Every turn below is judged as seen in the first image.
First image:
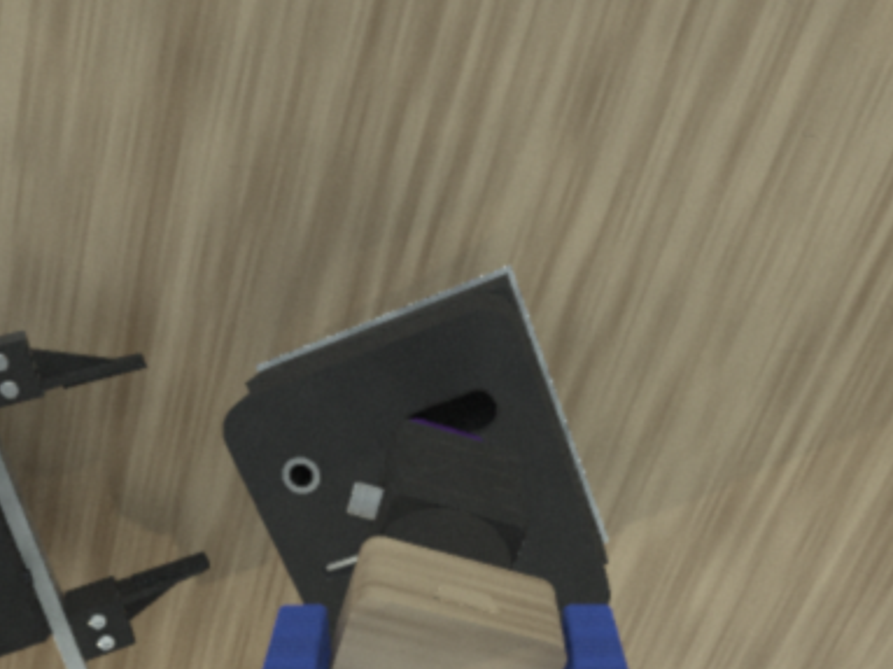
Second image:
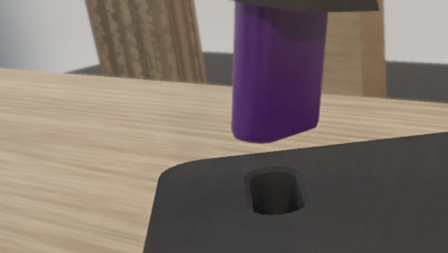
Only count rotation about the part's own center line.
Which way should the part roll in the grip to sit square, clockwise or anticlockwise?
Anticlockwise
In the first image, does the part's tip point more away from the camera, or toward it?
Away
